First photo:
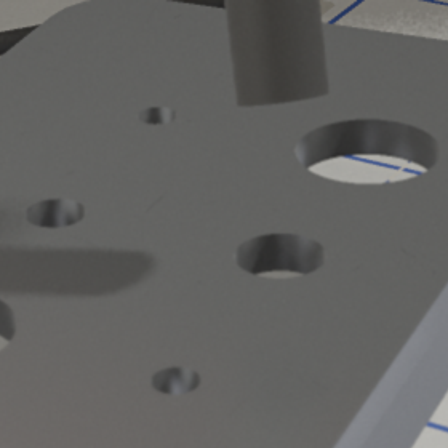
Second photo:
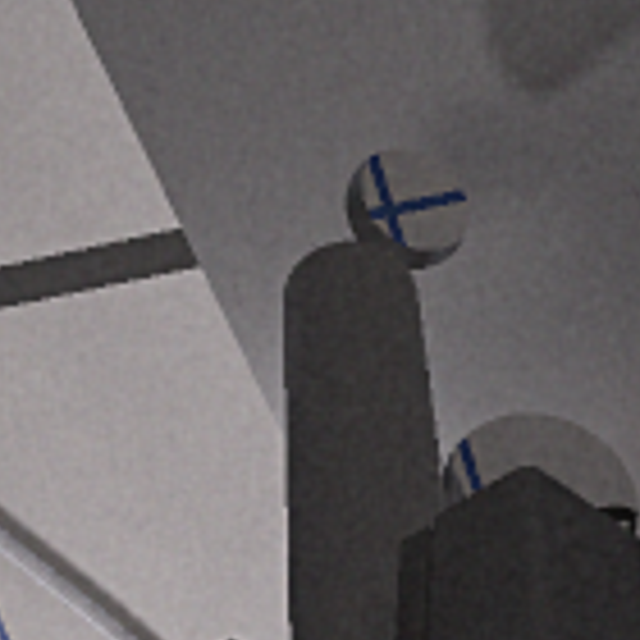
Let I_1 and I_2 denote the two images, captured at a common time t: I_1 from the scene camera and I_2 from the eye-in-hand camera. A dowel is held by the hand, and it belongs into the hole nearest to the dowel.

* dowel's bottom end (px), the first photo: [282, 98]
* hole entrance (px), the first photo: [280, 255]
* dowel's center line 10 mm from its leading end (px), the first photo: [272, 5]
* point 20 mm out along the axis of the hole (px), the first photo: [281, 92]
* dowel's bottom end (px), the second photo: [350, 300]
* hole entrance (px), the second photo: [406, 209]
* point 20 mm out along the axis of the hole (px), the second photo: [336, 294]
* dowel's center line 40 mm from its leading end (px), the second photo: [376, 638]
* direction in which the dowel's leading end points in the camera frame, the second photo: [-0.13, -0.56, 0.82]
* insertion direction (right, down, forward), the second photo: [0.19, -0.42, 0.89]
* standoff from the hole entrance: 18.7 mm
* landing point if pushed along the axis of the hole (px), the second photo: [415, 220]
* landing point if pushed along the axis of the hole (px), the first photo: [281, 250]

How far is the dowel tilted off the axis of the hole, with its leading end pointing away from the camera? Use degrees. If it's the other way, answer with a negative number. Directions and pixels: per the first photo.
-19.4

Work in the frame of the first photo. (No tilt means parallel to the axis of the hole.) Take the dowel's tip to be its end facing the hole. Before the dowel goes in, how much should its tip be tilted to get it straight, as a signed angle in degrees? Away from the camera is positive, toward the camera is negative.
+19.4°

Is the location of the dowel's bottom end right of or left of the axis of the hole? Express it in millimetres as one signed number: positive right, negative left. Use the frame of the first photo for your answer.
0.2

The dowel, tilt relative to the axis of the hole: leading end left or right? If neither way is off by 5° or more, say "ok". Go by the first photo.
right

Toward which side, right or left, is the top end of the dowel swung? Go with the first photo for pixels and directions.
left

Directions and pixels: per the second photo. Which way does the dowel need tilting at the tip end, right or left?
Right

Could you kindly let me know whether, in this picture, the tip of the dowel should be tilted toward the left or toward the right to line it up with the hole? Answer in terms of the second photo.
The tip should be tilted toward the right.
